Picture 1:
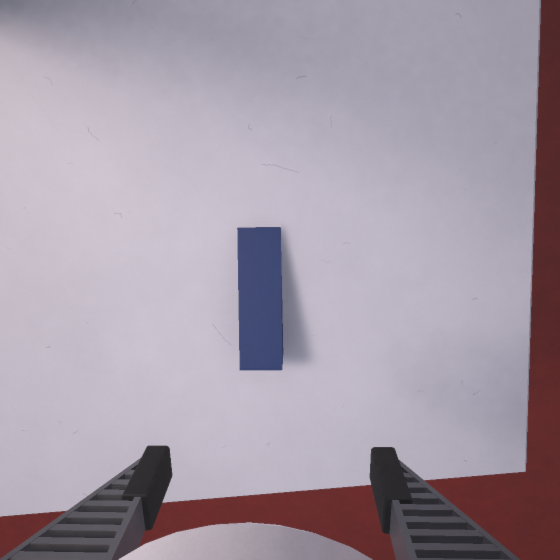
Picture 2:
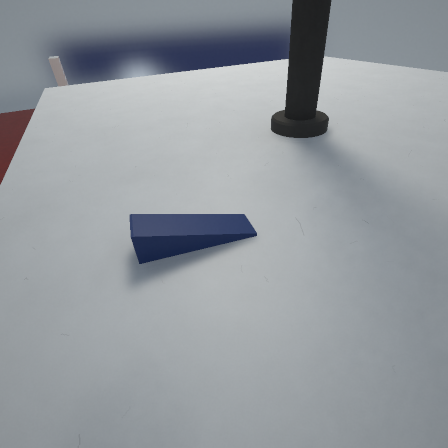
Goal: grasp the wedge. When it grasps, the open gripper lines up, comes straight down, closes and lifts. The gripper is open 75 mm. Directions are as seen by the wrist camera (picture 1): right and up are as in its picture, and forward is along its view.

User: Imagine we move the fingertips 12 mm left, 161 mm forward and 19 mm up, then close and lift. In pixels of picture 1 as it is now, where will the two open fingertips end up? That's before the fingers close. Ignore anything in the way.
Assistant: (210, 345) and (309, 345)

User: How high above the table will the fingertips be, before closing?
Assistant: 11 mm

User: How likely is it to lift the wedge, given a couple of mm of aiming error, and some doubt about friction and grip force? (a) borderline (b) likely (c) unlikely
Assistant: b

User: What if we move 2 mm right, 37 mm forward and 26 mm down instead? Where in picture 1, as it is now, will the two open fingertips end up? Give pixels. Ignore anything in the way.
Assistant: (195, 481) and (356, 483)

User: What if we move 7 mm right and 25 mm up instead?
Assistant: (190, 396) and (389, 396)
